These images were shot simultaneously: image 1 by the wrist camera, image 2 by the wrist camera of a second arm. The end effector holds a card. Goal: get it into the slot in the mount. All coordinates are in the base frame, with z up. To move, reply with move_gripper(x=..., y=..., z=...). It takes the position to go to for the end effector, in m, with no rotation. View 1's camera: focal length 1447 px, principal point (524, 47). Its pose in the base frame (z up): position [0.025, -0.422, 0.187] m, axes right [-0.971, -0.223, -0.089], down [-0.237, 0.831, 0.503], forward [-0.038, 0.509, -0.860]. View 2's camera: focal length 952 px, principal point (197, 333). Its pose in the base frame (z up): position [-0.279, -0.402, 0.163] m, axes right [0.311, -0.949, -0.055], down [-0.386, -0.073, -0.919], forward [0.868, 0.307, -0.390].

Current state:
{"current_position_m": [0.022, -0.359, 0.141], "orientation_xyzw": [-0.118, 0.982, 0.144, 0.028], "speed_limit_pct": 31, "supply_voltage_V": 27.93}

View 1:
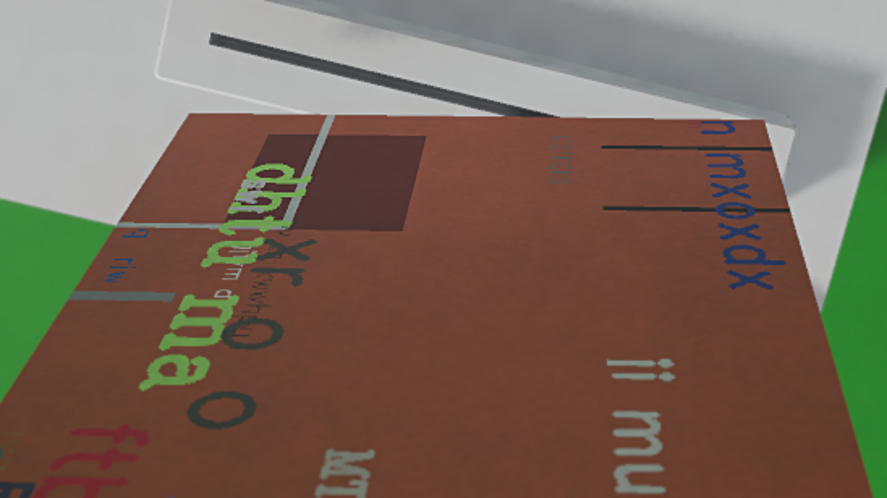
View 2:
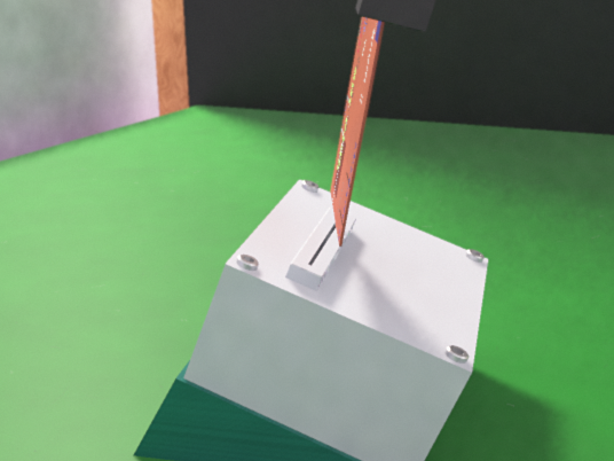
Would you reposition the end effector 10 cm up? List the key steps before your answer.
Now at [0.022, -0.359, 0.141]
Move by [0.000, 0.000, 0.100]
x: 0.022 + 0.000 = 0.022
y: -0.359 + 0.000 = -0.359
z: 0.141 + 0.100 = 0.241
Answer: move_gripper(x=0.022, y=-0.359, z=0.241)
